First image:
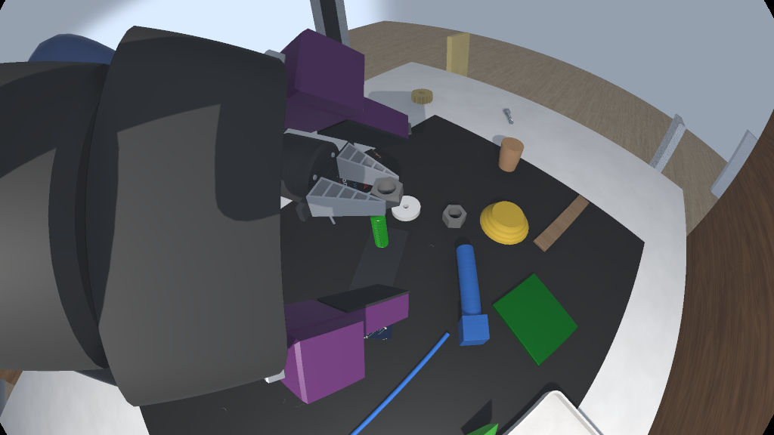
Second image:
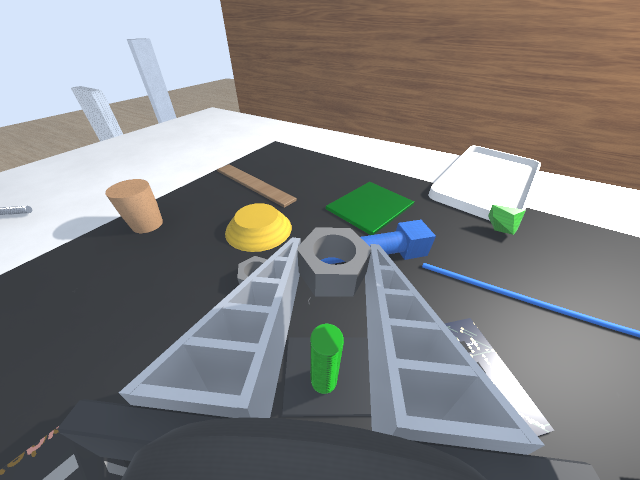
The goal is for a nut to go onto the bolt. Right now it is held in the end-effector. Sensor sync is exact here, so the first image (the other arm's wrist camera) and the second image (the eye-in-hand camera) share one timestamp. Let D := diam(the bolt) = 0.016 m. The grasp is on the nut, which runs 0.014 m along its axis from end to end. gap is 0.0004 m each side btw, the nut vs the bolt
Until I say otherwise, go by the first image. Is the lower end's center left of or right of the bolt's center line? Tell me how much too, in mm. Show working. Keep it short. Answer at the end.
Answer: Lower end at (388, 198), bolt at (377, 215)
Gap along the axis ≈ 30.6 mm
Pushed straight on, it lands at (390, 218)
Its miss has a component of 12.0 px right
Scale that way ≈ 0.98 px/mm
Offset = 12.0 / 0.98 = 12.2 mm
=> 12.2 mm right
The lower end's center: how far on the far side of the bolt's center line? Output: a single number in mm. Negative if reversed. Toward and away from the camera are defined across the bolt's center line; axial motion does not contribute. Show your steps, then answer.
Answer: The first image: lower end at (388, 198), bolt at (377, 215)
The second image: lower end at (332, 271), bolt at (327, 338)
Let g be the gap along the axis, d the offset away from the first image's camera, and s the offset to the right in the first image
s ≈ 12.2 mm
In the first image it looks 14.1 mm out along the axis: 0.64 g + 0.77 d - 0.03 s = 14.1
In the second image it looks 26.4 mm out along the axis: 0.46 g - 0.42 d + 0.78 s = 26.4
Solving: g = 30.6 mm, d = -6.7 mm
=> -6.7
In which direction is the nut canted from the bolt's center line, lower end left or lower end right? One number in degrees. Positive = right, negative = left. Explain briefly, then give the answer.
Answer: Lower end at (388, 198)
10 mm back along its center line: (387, 190)
If it were straight, that would be at (387, 190)
The difference has a component of 0.1 px left
At about 1.12 px/mm, that's 0.1 / 1.12 = 0.1 mm
Its rear end leans asin(0.1 / 10) = 1° that way, so its lower end points right
=> 1
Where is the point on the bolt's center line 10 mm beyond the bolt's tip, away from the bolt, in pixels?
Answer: (376, 208)
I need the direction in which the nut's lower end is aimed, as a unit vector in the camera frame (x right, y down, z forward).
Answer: [0.09, 0.63, 0.77]
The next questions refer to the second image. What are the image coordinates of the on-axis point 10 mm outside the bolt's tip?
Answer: (327, 327)
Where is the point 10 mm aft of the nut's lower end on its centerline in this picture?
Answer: (334, 255)
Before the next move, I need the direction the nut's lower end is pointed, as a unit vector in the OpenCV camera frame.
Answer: [-0.02, 0.74, 0.67]
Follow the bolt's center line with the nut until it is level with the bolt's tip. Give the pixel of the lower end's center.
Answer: (329, 311)
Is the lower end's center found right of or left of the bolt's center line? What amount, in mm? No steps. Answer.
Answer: 0.1 mm right
